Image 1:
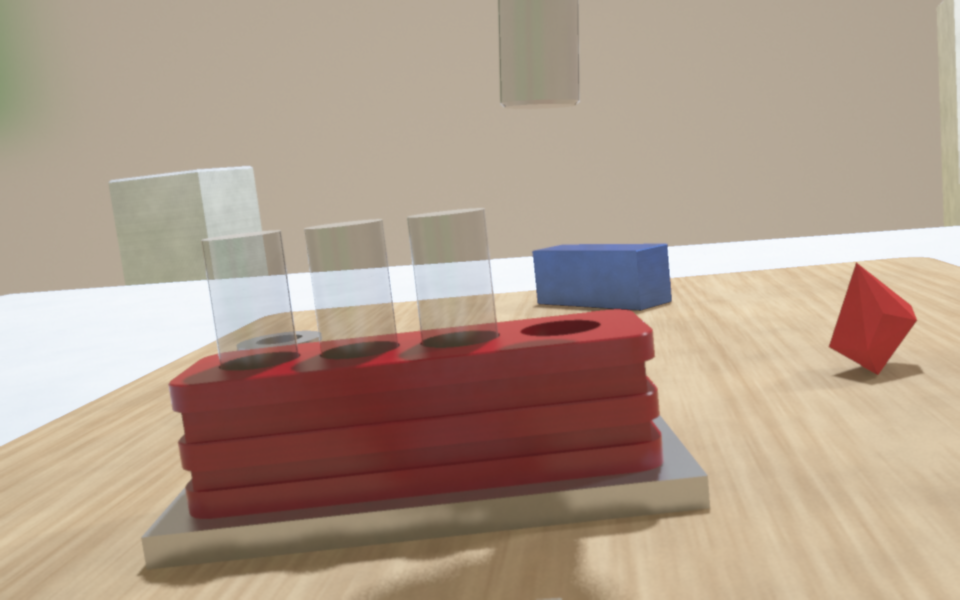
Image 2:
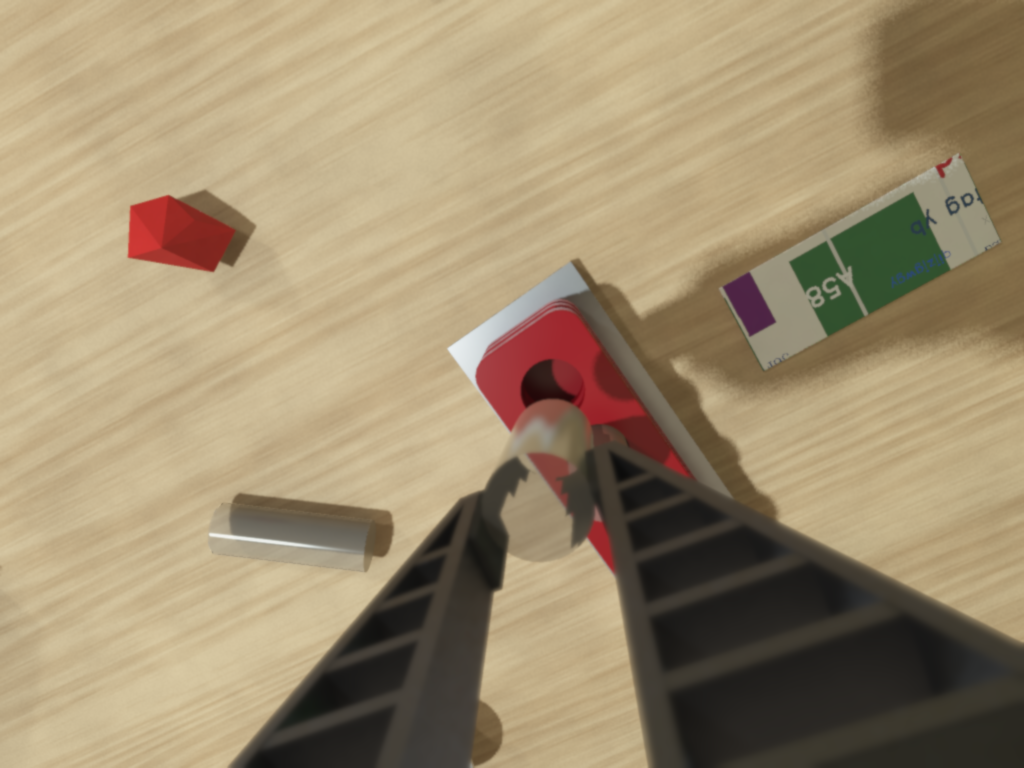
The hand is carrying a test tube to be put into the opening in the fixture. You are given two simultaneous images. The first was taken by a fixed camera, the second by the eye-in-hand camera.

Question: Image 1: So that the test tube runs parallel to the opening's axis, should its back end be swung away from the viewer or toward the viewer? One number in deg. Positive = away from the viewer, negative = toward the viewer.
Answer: 0
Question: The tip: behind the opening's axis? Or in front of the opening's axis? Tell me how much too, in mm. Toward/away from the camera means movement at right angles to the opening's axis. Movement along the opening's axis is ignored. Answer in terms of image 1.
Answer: In front, 0.1 mm
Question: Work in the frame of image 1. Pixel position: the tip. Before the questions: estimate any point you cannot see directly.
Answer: [539, 106]
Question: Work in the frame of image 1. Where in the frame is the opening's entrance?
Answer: [560, 327]
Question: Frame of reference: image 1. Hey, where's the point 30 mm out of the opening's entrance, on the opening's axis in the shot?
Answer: [549, 211]
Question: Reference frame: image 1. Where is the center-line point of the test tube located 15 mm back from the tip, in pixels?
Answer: [538, 44]
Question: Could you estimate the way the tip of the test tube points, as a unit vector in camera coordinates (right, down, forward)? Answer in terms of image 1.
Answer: [0.03, 0.99, 0.15]
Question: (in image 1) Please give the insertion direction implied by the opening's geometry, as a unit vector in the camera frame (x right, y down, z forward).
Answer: [0.11, 0.98, 0.15]
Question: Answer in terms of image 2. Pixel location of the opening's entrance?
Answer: [552, 390]
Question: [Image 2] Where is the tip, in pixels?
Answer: [552, 437]
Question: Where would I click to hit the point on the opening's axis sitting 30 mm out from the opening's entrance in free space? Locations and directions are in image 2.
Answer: [552, 413]
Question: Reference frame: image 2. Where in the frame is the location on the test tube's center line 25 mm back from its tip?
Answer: [547, 461]
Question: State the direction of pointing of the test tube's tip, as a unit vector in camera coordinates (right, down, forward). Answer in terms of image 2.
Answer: [0.10, -0.14, 0.99]
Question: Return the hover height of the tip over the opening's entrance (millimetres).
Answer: 56.2 mm
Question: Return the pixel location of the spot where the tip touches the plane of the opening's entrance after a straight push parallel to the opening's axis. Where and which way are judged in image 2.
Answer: [552, 390]
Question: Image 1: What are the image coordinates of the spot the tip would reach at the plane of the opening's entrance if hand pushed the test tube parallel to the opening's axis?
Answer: [561, 327]
